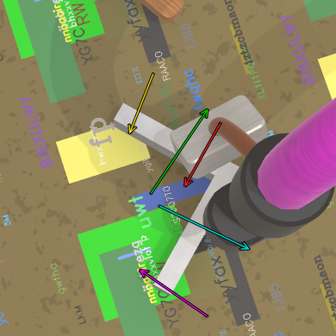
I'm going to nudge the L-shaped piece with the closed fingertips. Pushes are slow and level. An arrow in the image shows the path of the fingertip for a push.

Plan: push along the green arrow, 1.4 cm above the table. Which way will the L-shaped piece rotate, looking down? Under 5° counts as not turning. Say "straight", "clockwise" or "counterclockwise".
clockwise
